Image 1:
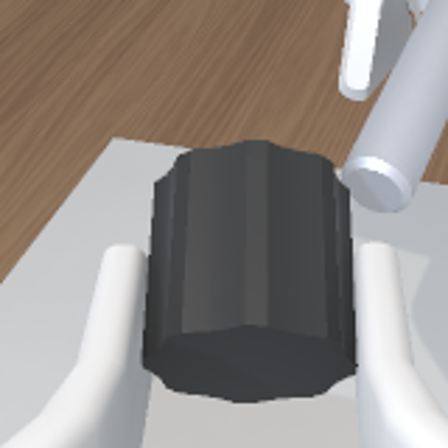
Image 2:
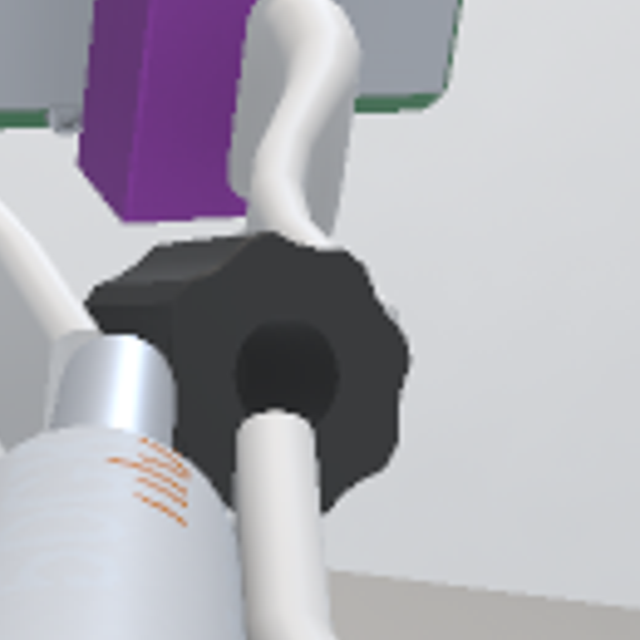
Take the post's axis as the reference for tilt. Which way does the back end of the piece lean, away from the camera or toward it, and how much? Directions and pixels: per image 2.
Away from the camera, 14 degrees.

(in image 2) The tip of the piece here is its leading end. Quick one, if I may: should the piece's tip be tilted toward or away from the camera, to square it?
Away

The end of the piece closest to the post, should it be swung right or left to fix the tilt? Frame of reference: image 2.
It should be swung left.

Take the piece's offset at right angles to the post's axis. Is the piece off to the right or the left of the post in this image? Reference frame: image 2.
The right

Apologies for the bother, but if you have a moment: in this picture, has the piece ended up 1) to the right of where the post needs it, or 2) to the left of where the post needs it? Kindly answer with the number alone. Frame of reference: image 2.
1

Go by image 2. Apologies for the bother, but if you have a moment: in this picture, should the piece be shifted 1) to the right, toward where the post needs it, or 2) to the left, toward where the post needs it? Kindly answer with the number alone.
2
